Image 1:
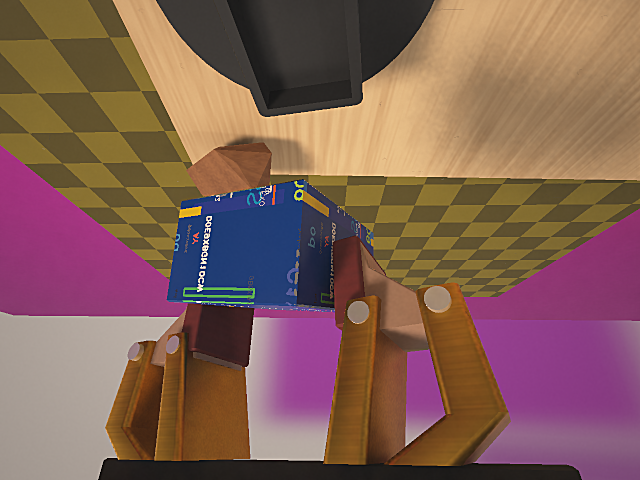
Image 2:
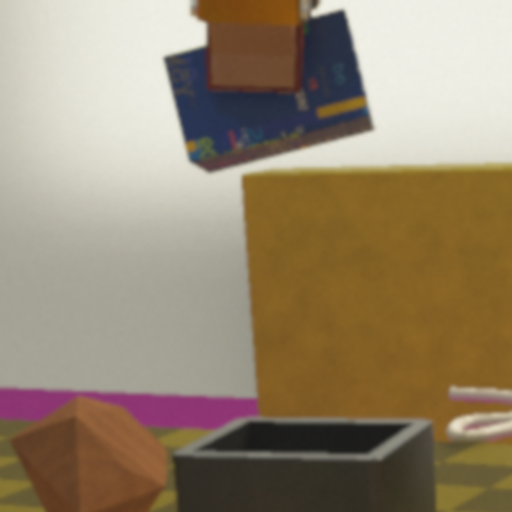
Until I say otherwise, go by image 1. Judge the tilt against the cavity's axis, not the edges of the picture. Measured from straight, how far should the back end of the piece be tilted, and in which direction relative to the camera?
14°, toward the camera
